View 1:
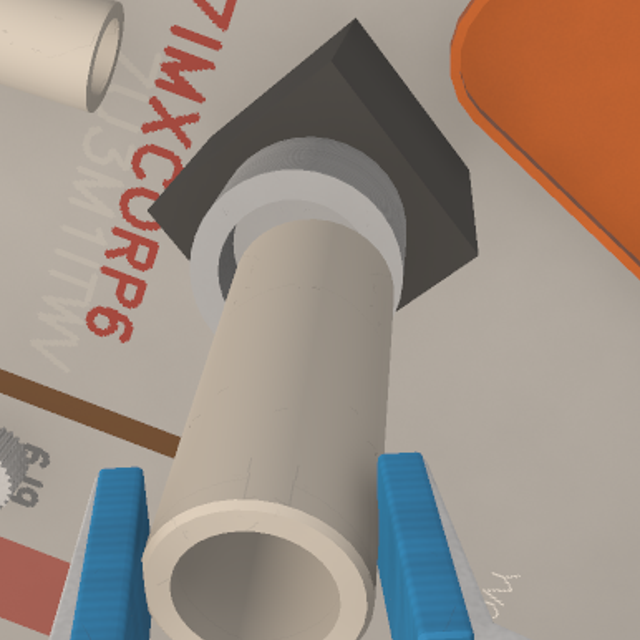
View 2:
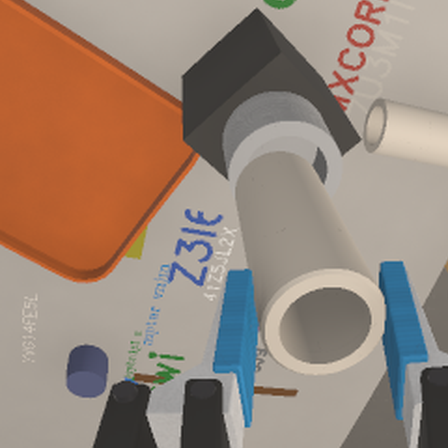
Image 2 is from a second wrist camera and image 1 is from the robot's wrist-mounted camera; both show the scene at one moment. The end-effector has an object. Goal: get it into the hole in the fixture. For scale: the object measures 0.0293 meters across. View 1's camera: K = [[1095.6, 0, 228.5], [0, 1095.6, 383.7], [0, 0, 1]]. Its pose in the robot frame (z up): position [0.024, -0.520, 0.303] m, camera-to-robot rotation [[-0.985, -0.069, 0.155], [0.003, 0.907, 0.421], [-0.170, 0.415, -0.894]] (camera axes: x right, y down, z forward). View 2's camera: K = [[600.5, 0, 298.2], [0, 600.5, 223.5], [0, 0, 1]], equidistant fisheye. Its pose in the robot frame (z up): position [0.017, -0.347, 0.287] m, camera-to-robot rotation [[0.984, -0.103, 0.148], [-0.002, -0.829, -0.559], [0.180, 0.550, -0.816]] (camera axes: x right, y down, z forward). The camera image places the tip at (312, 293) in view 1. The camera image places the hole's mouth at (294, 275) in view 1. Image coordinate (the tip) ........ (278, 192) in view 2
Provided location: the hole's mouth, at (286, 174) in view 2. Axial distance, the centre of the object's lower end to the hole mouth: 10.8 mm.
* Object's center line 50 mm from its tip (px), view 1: (281, 456)
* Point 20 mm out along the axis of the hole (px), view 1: (281, 312)
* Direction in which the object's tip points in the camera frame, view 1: [0.15, -0.54, 0.83]
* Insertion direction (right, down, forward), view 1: [0.17, -0.41, 0.89]
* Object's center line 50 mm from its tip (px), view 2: (303, 264)
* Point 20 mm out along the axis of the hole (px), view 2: (296, 203)
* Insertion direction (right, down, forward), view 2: [-0.18, -0.55, 0.82]
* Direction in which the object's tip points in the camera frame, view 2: [-0.17, -0.43, 0.89]
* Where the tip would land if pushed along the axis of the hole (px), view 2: (273, 176)
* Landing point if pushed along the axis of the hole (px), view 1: (318, 273)
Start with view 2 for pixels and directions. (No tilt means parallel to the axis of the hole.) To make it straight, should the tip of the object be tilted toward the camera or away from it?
The tip should be tilted 8° toward the camera.
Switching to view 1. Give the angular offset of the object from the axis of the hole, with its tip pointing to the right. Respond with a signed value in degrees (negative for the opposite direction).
-3
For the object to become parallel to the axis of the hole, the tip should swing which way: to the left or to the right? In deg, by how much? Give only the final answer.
Right, 3°
